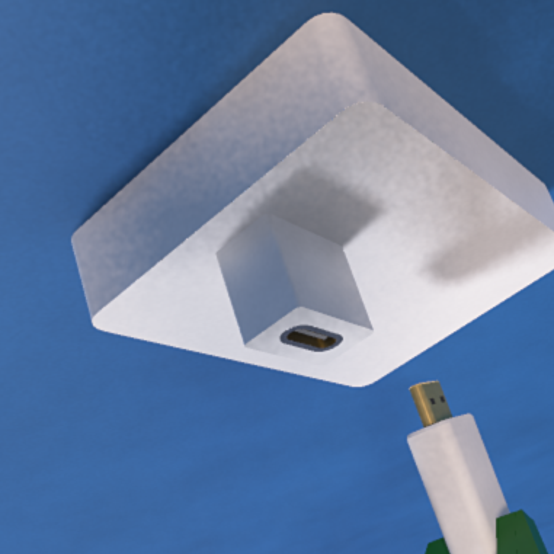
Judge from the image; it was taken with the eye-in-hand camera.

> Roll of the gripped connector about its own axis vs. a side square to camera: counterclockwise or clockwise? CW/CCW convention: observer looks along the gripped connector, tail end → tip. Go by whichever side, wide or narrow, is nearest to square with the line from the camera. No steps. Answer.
Counterclockwise
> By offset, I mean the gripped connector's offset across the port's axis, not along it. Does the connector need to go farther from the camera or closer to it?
Closer to the camera, by 26.5 mm.
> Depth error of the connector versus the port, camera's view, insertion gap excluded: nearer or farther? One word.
farther
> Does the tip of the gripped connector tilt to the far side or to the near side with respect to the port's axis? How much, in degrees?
Near side, 15.3 degrees
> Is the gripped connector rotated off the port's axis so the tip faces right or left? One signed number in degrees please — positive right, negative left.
-0.6
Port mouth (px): [312, 338]
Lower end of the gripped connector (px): [423, 383]
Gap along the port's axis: 1.1 mm
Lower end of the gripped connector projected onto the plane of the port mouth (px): [421, 378]
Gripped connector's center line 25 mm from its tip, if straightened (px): [478, 525]
